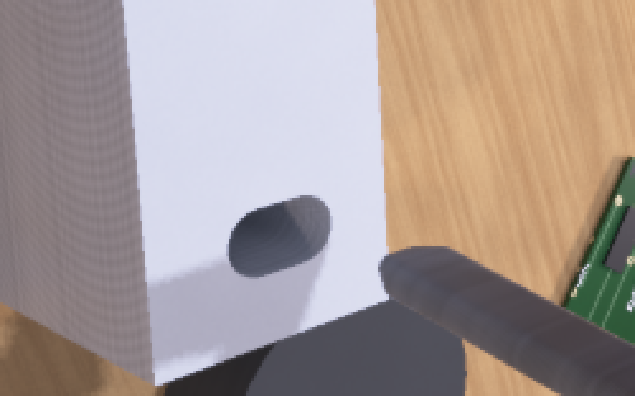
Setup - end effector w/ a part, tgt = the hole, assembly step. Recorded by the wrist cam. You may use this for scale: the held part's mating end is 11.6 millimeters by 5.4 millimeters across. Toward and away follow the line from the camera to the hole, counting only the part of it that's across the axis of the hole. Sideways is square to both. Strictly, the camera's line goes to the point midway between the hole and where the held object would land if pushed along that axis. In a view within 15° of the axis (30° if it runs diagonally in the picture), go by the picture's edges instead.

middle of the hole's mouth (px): (281, 236)
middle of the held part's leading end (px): (400, 260)
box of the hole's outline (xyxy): [227, 195, 331, 277]
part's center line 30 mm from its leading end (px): (556, 346)
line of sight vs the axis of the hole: 37°
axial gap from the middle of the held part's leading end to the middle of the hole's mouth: 21 mm
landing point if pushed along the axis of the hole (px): (309, 227)
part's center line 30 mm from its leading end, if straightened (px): (556, 318)
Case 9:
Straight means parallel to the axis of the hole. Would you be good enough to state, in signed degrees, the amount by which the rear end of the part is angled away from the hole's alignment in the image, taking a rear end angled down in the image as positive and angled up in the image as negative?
+6°
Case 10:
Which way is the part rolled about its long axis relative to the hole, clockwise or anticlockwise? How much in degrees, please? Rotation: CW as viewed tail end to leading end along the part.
clockwise, 2°
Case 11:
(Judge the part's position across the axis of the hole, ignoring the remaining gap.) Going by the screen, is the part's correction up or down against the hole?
The correction is down on the screen.
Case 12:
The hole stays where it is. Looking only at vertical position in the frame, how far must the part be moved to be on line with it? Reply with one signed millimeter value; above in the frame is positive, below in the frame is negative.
-3 mm
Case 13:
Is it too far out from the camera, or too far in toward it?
Too far out from the camera, 4 mm.
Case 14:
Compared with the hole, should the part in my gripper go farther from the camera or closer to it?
It should go closer to the camera.
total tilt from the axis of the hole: 7°
